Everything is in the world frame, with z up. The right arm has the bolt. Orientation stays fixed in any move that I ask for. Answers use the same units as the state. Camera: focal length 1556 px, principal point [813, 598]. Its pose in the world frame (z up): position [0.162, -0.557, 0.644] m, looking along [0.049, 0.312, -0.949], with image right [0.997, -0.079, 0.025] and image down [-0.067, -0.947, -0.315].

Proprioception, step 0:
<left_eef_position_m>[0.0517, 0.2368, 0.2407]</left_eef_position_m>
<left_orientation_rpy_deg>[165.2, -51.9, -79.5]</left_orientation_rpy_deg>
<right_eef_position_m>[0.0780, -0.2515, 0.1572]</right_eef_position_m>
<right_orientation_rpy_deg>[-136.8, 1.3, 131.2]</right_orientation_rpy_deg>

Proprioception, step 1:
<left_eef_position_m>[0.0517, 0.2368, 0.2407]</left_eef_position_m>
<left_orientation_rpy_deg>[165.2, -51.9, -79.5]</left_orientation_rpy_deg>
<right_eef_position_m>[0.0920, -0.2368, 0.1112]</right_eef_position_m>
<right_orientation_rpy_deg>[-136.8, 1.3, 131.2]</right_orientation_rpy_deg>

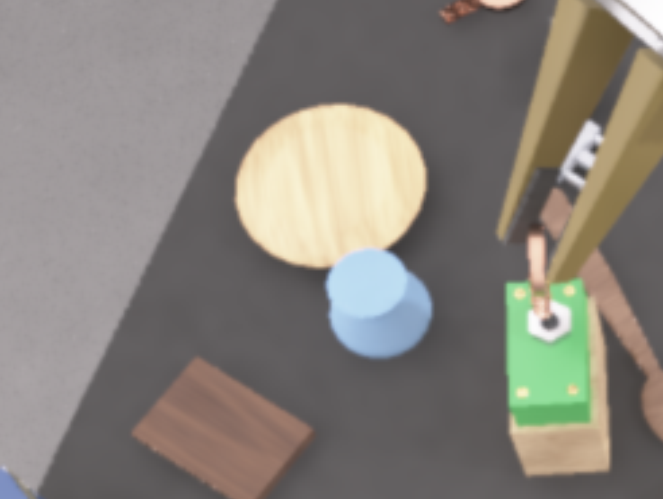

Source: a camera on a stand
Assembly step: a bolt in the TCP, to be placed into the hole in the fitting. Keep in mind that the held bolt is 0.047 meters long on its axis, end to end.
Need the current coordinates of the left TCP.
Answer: [0.0517, 0.2368, 0.2407]
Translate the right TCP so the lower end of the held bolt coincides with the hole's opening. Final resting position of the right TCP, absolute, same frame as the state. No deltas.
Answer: [0.0941, -0.2375, 0.1043]
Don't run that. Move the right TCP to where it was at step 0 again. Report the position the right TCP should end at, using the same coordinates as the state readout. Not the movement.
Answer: [0.0780, -0.2515, 0.1572]
